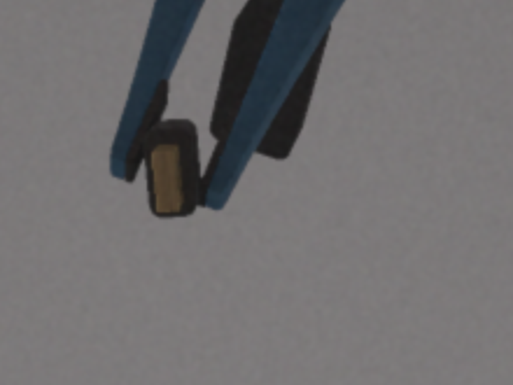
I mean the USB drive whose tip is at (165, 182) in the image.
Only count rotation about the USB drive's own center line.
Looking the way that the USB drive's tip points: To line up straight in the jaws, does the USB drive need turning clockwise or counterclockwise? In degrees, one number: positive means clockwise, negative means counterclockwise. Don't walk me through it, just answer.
-21
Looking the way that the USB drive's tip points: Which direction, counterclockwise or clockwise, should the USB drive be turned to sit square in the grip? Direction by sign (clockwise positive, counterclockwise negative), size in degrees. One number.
-21
